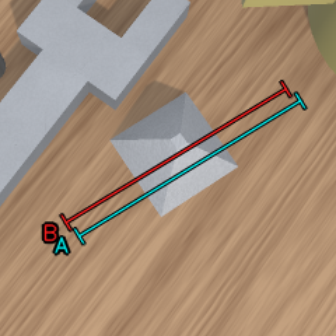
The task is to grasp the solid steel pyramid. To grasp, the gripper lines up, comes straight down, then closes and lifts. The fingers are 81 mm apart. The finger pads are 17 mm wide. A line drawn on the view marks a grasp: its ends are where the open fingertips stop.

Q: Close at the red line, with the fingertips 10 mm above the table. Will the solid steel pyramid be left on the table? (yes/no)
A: yes
